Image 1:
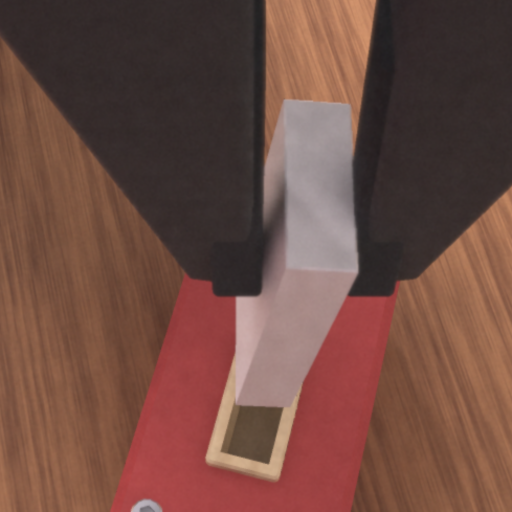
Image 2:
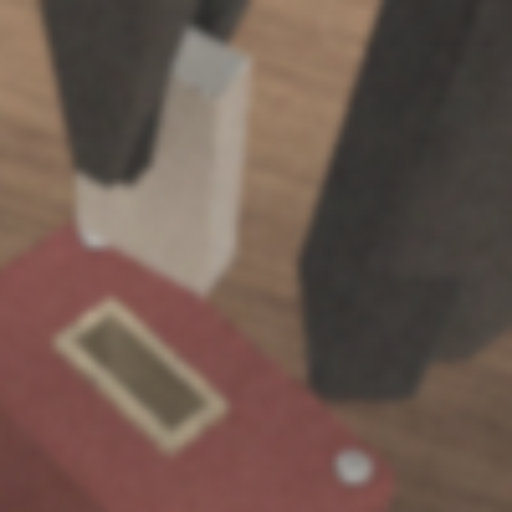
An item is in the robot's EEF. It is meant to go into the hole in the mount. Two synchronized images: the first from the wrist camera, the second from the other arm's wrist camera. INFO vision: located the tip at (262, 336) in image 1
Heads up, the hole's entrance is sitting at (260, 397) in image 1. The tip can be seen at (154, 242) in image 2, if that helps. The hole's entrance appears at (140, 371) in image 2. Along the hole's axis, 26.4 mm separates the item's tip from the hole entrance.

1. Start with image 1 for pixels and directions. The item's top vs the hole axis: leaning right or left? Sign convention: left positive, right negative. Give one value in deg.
-6
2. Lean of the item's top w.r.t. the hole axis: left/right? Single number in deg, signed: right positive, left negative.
+6
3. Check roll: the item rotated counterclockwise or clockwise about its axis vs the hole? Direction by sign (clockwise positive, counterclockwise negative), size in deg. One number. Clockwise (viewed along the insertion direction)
-14
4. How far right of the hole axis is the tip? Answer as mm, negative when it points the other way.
-0.7
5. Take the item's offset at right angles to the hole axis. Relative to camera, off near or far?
Near
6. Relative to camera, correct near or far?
Far
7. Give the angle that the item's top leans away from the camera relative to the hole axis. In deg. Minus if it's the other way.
-1
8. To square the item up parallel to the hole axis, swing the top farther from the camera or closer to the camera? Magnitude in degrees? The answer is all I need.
Farther, 1 degree
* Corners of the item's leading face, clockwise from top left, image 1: (236, 268), (288, 271), (289, 408), (235, 405)
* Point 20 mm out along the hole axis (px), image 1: (266, 345)
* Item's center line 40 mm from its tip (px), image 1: (318, 186)
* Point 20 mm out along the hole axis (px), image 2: (155, 282)
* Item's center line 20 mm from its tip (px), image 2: (158, 149)
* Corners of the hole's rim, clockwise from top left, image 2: (71, 339), (111, 311), (210, 403), (170, 433)
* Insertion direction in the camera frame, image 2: [0.00, 0.60, 0.80]
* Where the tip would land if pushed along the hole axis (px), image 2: (135, 361)
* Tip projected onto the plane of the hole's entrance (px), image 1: (254, 406)
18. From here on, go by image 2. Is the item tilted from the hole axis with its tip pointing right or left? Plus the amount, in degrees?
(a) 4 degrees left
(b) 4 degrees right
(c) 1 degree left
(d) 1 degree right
b
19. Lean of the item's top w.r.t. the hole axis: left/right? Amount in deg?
Left, 4 degrees
